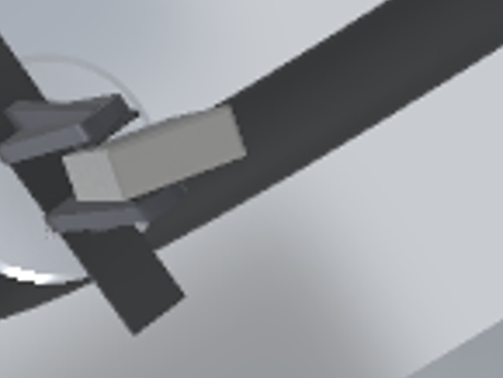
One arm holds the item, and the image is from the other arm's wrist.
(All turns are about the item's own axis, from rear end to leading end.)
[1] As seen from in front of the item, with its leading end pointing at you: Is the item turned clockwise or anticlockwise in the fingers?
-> Clockwise
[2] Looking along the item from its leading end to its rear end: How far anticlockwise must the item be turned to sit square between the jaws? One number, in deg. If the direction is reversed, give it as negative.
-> 16
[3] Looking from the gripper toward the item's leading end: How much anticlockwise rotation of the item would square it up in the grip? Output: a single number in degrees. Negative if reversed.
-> -16
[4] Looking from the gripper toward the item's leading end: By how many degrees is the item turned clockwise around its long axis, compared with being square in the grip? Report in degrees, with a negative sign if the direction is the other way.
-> -16
